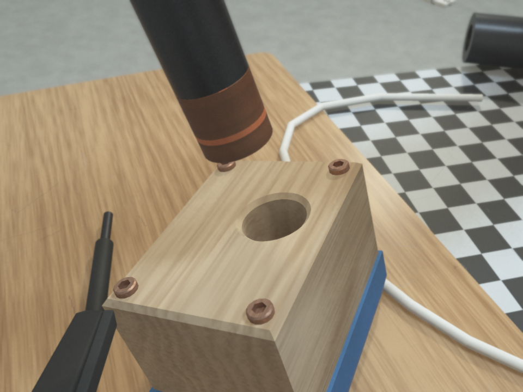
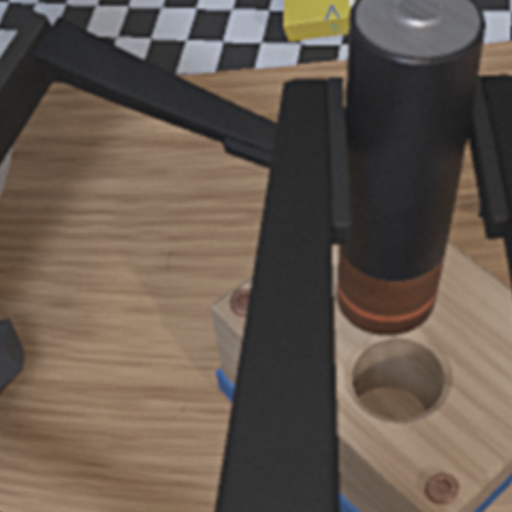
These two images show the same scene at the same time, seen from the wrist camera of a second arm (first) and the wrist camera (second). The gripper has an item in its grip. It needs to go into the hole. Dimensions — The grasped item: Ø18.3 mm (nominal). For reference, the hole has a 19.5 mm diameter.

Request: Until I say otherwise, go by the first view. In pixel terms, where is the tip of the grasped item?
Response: (238, 142)
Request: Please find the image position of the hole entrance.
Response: (272, 215)
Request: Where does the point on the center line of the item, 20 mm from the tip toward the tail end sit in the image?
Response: (207, 70)
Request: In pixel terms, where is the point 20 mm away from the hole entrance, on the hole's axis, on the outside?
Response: (254, 157)
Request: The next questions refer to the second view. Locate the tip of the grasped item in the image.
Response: (385, 296)
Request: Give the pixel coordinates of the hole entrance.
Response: (399, 375)
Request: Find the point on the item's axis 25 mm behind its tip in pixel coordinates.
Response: (396, 211)
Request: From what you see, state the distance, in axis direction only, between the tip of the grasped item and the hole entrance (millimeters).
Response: 29 mm
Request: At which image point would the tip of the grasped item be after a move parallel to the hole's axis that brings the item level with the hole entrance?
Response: (374, 359)
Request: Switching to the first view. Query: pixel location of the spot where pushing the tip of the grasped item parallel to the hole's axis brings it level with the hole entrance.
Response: (267, 229)
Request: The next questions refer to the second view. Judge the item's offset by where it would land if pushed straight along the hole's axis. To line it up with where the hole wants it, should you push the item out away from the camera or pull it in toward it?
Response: Pull in
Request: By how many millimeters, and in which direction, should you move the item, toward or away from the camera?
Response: 3 mm toward the camera
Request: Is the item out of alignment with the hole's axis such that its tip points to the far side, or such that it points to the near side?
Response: near side
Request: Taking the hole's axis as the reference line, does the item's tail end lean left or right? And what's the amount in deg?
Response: left, 1°
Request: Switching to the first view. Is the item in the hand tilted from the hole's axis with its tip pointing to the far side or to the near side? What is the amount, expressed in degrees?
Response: far side, 1°
